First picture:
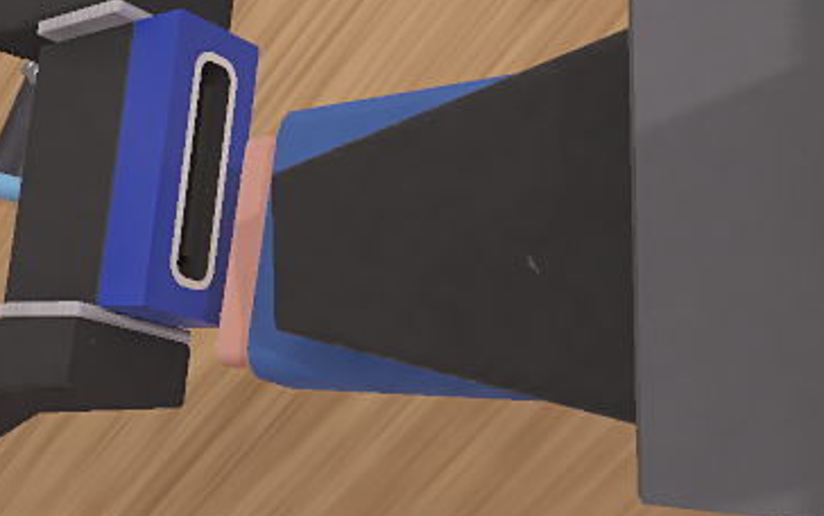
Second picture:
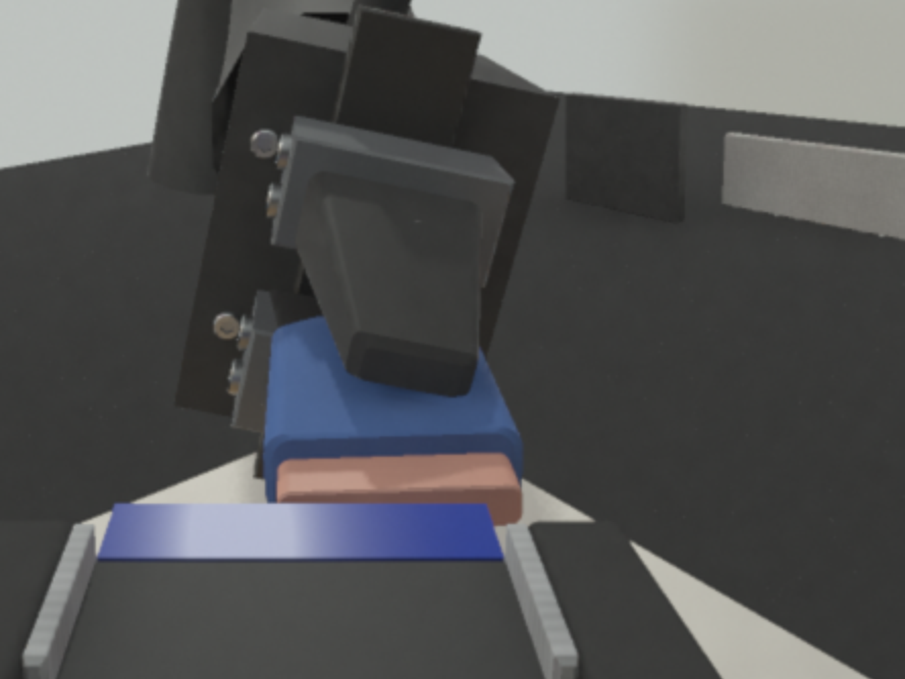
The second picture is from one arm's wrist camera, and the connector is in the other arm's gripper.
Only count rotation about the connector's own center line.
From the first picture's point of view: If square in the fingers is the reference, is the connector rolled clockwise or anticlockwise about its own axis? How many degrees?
clockwise, 14°
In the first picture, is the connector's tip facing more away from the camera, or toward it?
away
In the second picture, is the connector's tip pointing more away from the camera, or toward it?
toward
